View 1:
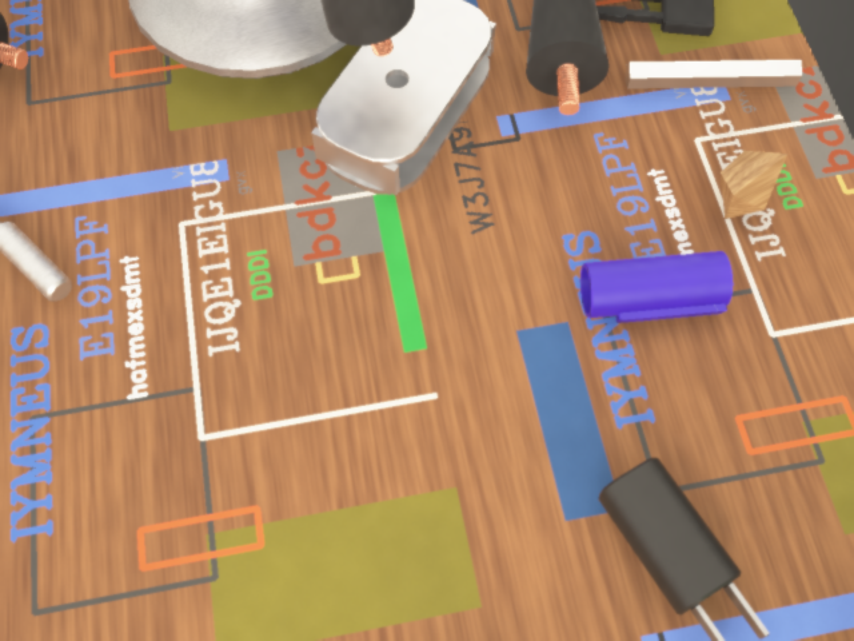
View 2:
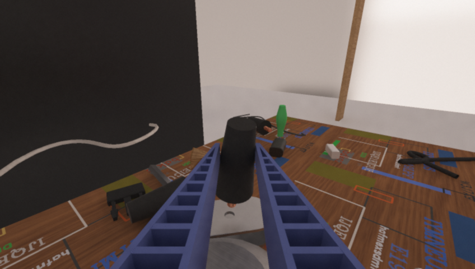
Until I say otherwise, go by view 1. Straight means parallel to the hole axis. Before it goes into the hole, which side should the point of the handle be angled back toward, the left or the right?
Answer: It should be angled back toward the left.
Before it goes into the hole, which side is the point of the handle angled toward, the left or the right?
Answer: It's angled toward the right.
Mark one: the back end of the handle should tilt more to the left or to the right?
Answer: right
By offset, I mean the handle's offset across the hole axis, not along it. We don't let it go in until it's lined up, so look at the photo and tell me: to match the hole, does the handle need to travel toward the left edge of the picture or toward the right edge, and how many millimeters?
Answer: Toward the right edge, 4.5 mm
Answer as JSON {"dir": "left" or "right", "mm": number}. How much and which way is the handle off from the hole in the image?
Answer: {"dir": "left", "mm": 4.5}
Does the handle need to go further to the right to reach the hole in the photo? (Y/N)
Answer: Y
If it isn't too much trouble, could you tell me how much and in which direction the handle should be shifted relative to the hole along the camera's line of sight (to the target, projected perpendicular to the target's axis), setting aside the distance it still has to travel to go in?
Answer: 1.3 mm toward the camera
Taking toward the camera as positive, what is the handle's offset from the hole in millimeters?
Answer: -1.3 mm
